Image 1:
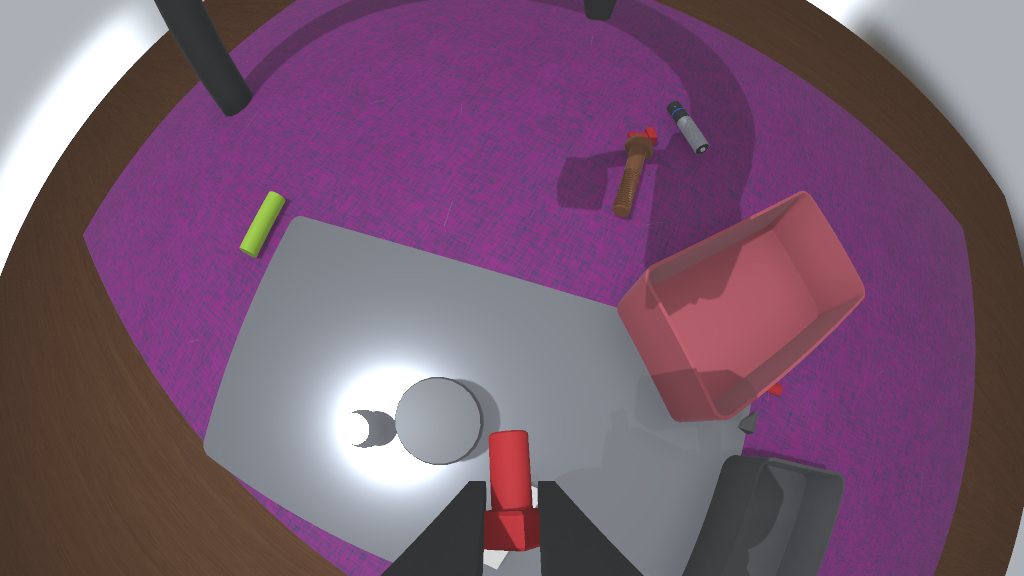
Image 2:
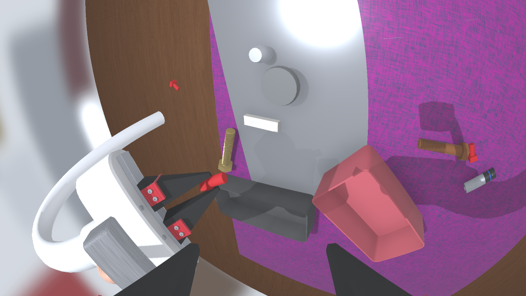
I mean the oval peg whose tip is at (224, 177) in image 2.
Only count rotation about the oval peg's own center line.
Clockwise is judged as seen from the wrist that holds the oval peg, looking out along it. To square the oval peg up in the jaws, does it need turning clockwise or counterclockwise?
clockwise
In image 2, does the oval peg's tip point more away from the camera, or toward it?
toward
